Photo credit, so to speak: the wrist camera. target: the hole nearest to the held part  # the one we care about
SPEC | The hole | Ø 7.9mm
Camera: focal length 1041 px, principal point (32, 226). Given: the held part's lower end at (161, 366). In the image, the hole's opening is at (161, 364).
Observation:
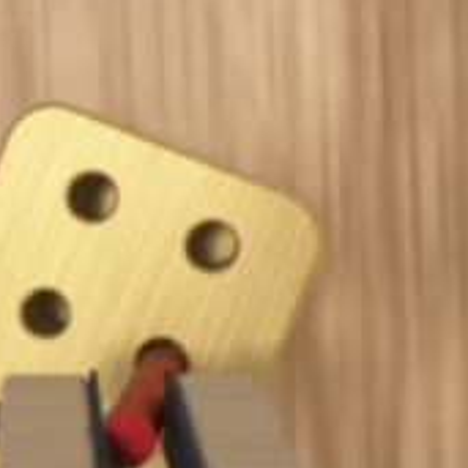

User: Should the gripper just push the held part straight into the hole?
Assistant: Yes. It's lined up and straight, so slide it straight in.
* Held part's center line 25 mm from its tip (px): (147, 395)
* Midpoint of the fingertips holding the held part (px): (129, 409)
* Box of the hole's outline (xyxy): [137, 340, 185, 388]
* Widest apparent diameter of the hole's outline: 49 px
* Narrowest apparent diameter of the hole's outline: 47 px
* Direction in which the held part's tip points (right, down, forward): [0.20, -0.03, 0.98]
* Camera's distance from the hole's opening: 17.4 cm
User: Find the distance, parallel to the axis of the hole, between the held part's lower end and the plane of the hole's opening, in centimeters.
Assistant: Can't tell exactly from nearly end-on: about 0.00 to 0.60 cm. A side view would settle it.
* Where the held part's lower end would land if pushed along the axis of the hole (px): (161, 366)
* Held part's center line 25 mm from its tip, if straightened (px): (147, 395)
